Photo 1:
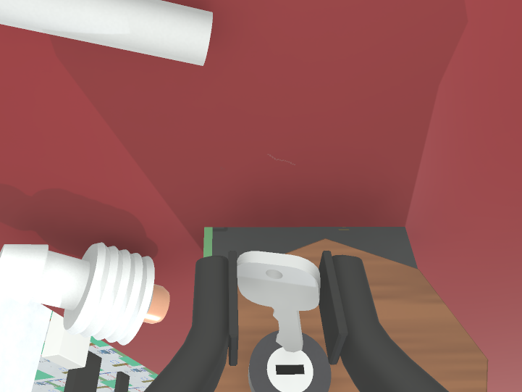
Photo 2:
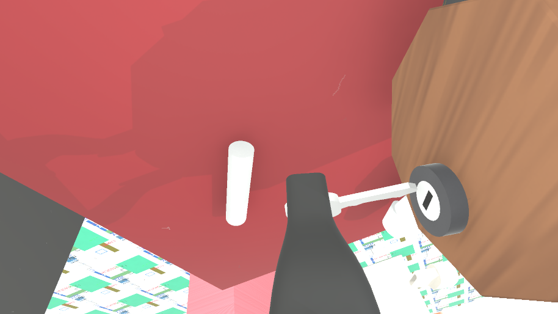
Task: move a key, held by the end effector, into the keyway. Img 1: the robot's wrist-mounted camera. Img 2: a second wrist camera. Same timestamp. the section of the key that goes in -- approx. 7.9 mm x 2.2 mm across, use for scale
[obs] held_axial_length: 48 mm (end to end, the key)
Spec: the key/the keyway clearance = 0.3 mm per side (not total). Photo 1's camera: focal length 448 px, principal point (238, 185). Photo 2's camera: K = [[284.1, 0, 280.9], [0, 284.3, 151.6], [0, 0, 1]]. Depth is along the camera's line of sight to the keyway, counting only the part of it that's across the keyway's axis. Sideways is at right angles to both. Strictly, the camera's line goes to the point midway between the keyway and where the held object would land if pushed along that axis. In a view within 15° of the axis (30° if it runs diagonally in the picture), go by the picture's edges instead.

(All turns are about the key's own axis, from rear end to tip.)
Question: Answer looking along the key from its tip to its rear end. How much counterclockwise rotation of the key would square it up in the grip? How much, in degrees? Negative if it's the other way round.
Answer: -15.4
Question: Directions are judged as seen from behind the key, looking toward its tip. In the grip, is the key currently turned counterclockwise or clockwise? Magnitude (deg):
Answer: 15.4° clockwise
